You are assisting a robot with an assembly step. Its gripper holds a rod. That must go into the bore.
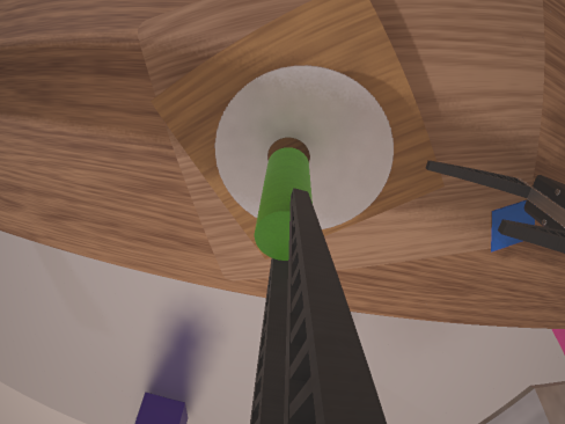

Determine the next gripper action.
Tilt the rod's rear end 2 degrees to the left, pivoting on its tip. Then slide it straight in.
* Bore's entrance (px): (288, 157)
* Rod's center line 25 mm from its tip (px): (287, 186)
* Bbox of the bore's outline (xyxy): [267, 137, 310, 176]
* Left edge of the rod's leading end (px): (267, 164)
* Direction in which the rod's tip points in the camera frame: [0.02, -0.56, 0.83]
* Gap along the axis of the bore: 13.0 mm
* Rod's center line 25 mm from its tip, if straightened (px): (285, 186)
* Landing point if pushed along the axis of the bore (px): (289, 158)
